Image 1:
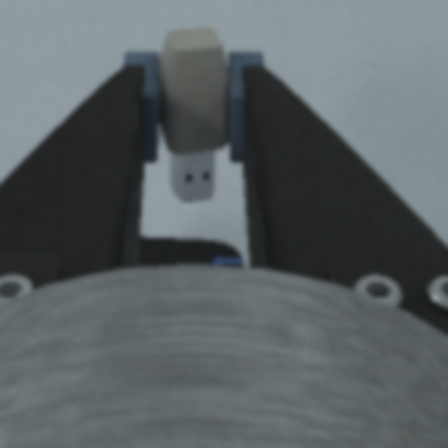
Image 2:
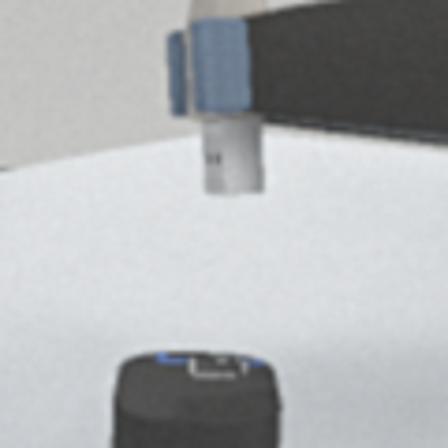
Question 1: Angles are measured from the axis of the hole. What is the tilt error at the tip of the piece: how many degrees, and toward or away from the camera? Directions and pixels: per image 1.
3° toward the camera
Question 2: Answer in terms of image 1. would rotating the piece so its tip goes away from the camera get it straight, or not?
yes
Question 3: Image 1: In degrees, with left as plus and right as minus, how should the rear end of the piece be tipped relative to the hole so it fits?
+7°
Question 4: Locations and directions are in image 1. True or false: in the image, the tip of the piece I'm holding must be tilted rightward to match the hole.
True
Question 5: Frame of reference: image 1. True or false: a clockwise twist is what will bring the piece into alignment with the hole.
True
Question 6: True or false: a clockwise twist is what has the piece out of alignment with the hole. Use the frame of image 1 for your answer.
False
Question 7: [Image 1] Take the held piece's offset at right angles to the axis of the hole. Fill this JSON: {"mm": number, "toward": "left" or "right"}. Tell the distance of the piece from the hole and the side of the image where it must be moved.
{"mm": 3, "toward": "left"}
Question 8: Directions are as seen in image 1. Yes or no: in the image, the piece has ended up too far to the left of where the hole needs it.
No
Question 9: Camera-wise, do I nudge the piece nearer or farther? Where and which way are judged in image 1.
farther
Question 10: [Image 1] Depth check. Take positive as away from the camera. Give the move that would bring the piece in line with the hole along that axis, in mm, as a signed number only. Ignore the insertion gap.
+3
